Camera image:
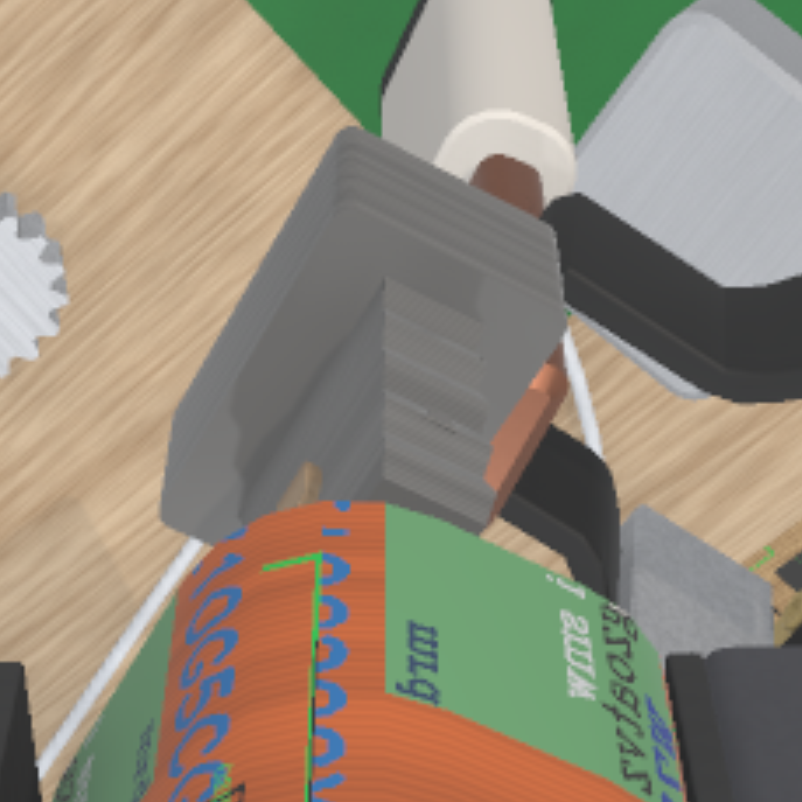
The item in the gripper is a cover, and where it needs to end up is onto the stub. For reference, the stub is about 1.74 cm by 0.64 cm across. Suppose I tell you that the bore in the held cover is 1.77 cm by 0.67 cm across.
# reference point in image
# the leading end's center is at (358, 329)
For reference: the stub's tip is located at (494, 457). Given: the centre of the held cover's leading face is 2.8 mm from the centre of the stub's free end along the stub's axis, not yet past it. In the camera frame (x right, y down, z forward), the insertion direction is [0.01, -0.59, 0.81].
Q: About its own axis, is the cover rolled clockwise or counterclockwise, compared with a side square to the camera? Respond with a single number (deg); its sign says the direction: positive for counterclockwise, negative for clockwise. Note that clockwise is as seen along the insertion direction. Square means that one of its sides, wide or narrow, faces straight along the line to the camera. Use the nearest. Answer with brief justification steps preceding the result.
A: Across its leading end, its midline runs from (251, 277) to (462, 379)
Square to the camera, that would run from (238, 326) to (478, 331)
So it's rolled about 28° clockwise
Final answer: -28

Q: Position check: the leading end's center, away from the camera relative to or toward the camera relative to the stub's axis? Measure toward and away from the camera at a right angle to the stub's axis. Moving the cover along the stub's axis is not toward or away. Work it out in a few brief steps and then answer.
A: Leading end at (358, 329), stub at (494, 457)
Gap along the axis ≈ 2.8 mm
Pushed straight on, it lands at (359, 310)
Its miss has a component of 151.0 px toward the camera
Scale that way ≈ 10.9 px/mm
Offset = 151.0 / 10.9 = 13.9 mm
Final answer: Toward

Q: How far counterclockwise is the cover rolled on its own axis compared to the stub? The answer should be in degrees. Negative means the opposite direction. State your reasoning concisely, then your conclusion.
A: Across its leading end, its midline runs from (251, 277) to (462, 379)
Matched to the stub, that would run from (247, 285) to (467, 371)
So it's rolled about 5° clockwise
Final answer: -5
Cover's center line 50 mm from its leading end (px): (349, 763)
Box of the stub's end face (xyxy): [439, 381, 552, 530]
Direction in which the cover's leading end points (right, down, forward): [0.01, -0.59, 0.81]
